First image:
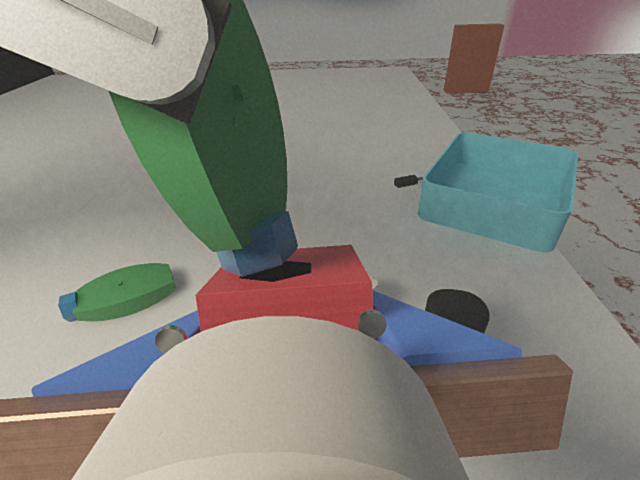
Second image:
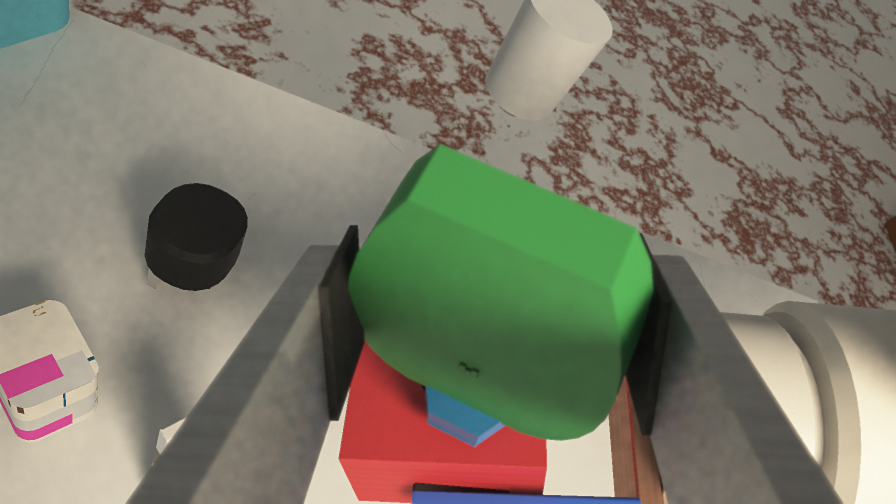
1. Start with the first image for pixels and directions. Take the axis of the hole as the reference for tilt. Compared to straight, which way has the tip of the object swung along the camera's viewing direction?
Away from the camera
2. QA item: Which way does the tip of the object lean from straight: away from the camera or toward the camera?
The tip leans 5° away from the camera.
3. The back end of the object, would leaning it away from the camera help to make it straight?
Yes
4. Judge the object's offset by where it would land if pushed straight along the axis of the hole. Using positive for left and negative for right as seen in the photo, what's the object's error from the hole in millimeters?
+4.1 mm
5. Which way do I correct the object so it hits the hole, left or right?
right
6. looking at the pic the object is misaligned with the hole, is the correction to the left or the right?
to the right
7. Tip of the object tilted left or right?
Right
